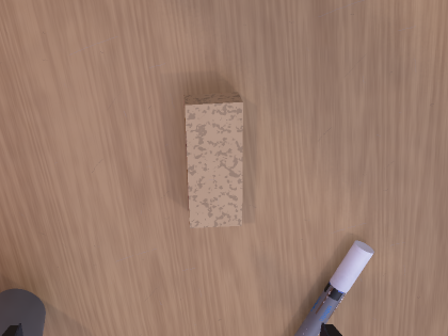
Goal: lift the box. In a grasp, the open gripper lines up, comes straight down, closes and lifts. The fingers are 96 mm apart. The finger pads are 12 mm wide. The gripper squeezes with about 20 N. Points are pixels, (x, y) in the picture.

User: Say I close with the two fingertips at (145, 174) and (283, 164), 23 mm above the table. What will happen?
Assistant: It's held firmly, and lifts cleanly.
